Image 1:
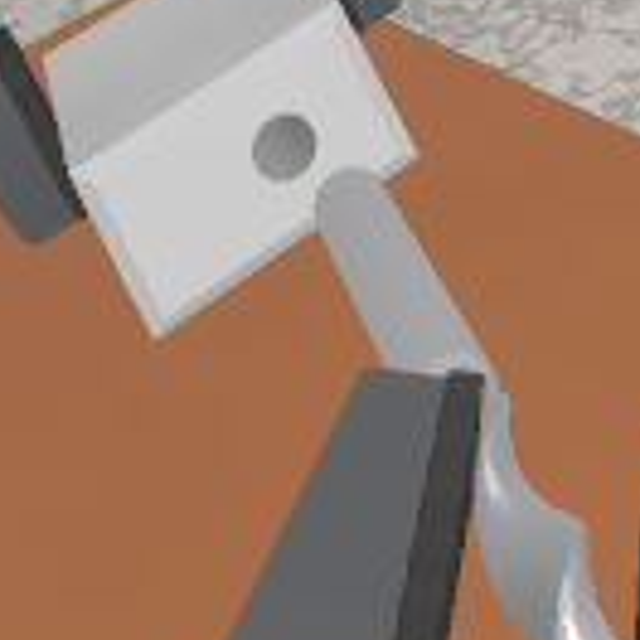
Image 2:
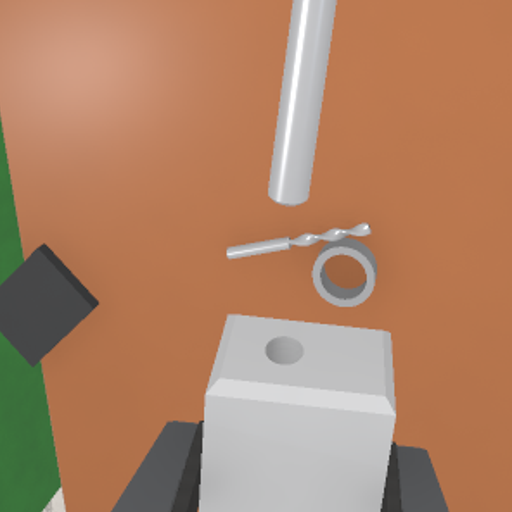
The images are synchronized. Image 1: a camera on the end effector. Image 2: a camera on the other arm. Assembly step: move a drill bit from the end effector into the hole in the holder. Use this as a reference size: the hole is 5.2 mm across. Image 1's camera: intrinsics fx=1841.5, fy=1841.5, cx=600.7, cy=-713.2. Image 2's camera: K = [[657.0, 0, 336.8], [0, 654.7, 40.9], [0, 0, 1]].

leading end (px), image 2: [287, 198]
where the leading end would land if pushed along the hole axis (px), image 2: [272, 359]
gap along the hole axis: 24.2 mm
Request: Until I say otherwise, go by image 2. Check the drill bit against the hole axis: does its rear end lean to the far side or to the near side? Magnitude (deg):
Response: far side, 5.2°
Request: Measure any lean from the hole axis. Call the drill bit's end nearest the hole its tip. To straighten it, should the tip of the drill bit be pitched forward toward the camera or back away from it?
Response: The tip should be pitched back away from the camera.
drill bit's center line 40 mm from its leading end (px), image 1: [520, 521]
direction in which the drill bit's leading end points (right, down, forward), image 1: [-0.34, 0.08, 0.94]
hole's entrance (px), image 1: [284, 147]
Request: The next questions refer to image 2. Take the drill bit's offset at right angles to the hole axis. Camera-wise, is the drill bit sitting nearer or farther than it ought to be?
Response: nearer
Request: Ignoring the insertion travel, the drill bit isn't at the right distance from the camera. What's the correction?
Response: Move it farther from the camera.
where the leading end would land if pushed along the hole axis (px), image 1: [288, 116]
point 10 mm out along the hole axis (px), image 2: [290, 287]
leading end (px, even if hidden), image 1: [348, 201]
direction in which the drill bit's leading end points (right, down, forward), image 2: [-0.14, 0.97, 0.20]
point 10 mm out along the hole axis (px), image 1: [306, 181]
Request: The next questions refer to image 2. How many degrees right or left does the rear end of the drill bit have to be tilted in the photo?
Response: 2.4° left.
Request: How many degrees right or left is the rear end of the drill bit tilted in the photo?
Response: 2.4° right.
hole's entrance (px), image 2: [284, 350]
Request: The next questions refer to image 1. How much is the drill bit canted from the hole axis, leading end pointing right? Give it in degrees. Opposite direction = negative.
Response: -0.7
